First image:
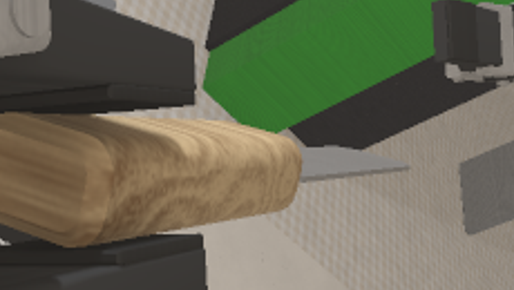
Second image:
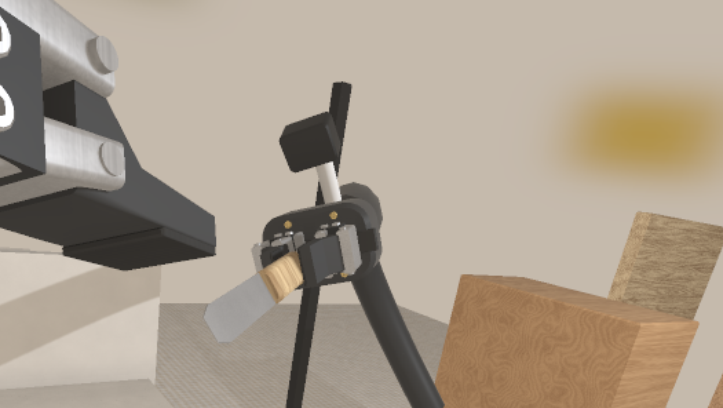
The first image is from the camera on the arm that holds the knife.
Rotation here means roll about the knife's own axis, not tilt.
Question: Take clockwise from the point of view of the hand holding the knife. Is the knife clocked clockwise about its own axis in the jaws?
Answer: Yes

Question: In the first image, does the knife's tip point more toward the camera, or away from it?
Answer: Away

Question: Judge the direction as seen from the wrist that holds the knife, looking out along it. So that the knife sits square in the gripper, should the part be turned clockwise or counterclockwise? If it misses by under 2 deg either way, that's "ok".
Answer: Counterclockwise

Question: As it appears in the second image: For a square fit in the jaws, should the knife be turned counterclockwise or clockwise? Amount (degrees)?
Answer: Clockwise, 18 deg

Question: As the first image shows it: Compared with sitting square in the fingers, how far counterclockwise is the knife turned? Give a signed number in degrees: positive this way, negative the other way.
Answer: -18
